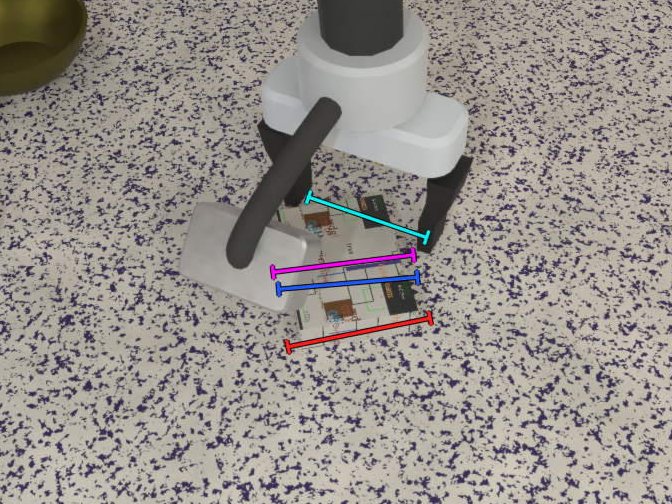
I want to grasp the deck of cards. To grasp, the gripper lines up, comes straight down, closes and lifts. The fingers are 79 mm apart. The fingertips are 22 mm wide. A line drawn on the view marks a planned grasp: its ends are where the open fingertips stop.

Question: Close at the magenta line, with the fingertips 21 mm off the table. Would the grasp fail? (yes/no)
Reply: yes
